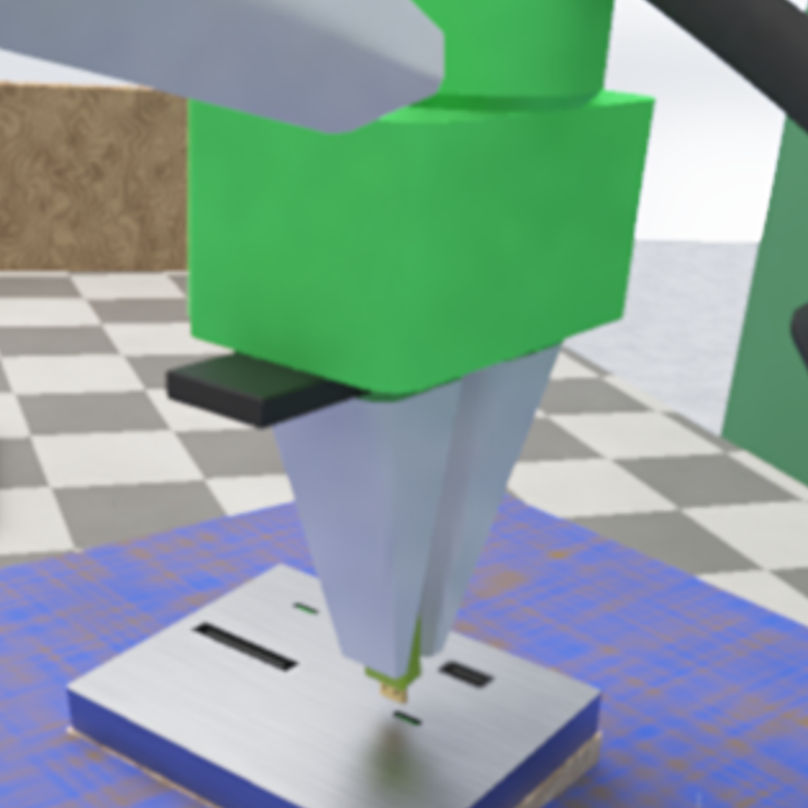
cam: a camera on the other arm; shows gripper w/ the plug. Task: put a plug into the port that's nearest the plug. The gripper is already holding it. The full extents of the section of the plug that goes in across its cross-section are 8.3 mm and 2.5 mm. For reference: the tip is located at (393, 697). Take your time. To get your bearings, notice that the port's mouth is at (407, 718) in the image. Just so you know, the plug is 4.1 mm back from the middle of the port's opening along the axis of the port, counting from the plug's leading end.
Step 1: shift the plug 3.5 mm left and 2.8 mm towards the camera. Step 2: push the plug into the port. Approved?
No. That move goes the wrong way. Swing the plug's back end 3.0° right and 4.3° away from the camera, pivoting on its tip. Shift the plug 3.5 mm right and 2.8 mm towards the camera. Then push it straight in.
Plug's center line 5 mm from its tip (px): (393, 682)
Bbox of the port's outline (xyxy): [392, 710, 422, 726]
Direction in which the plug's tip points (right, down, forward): [0.05, 0.81, 0.59]
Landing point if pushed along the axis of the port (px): (393, 711)
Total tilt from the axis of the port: 5.3°
